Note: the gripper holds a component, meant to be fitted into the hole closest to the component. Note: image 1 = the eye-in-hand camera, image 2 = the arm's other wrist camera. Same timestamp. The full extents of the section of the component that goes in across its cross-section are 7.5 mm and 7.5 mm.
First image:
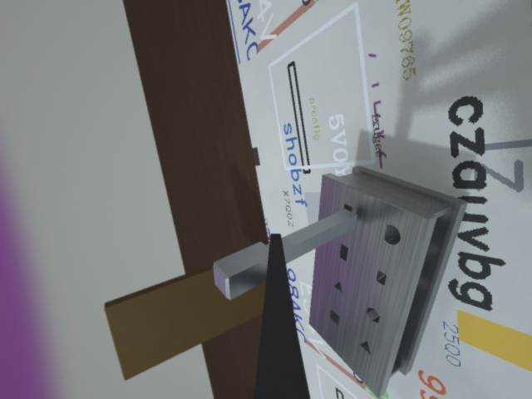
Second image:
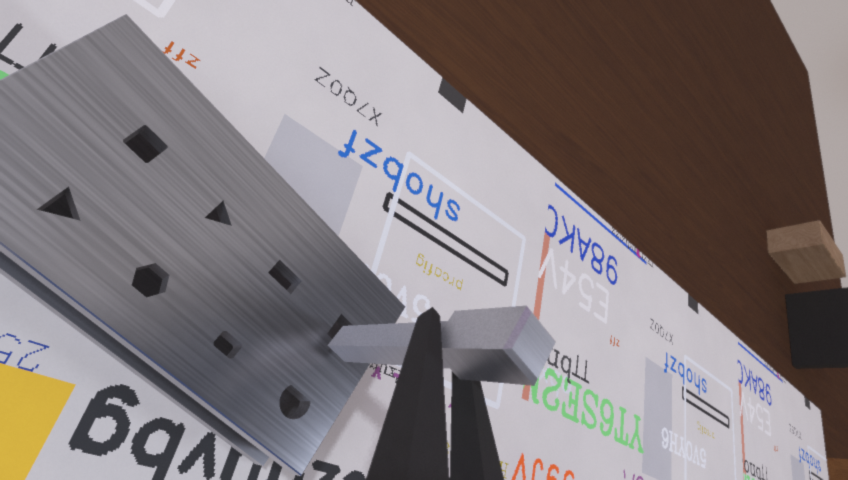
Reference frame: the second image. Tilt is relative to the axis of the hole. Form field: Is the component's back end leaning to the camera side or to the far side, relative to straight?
The back end leans 5° to the camera side.
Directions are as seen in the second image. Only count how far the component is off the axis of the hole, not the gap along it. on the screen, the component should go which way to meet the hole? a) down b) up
b
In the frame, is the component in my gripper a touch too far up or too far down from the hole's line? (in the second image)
down
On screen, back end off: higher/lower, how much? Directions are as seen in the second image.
Lower, 3°
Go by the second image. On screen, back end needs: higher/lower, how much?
Higher, 3°
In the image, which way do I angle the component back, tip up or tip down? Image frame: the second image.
Tip down
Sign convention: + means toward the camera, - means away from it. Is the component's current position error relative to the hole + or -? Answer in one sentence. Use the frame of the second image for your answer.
The error is +.
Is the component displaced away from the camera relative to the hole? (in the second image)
No
